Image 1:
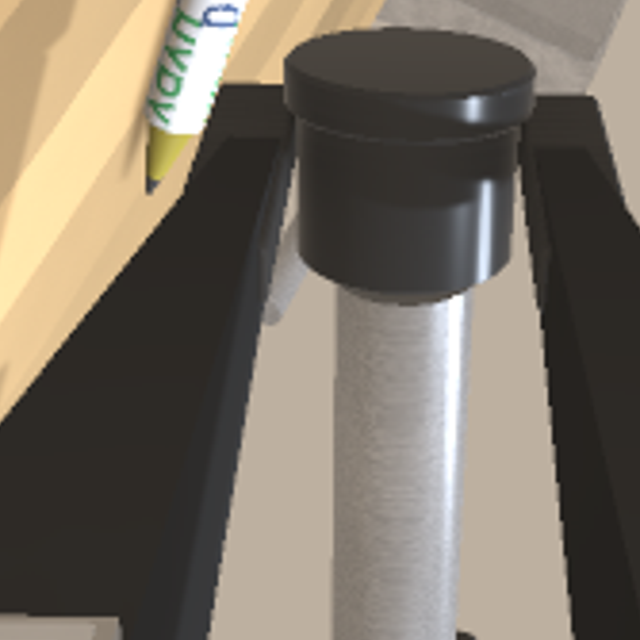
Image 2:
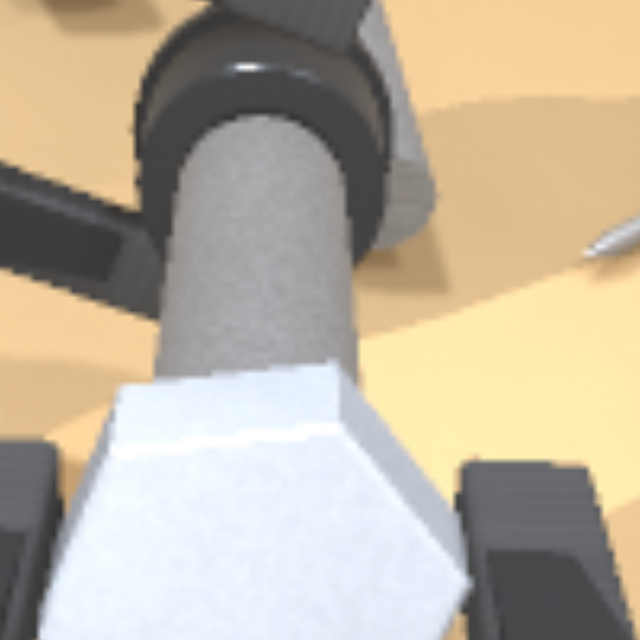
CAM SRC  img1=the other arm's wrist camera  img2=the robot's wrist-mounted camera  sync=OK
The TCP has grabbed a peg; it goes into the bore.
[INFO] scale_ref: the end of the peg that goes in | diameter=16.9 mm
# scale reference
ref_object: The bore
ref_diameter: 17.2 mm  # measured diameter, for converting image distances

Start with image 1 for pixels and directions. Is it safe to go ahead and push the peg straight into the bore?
Yes. It's lined up and straight, so push it straight in.
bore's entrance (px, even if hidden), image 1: (404, 249)
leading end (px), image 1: (405, 274)
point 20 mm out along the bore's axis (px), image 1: (400, 394)
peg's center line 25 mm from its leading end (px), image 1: (399, 451)
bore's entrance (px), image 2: (262, 190)
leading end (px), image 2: (261, 198)
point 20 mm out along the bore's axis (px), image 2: (259, 256)
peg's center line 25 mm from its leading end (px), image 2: (259, 285)
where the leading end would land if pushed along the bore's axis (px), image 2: (262, 188)
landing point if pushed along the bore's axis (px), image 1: (406, 249)
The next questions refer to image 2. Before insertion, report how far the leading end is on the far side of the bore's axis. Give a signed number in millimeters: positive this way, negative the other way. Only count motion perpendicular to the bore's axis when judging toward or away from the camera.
-0.2
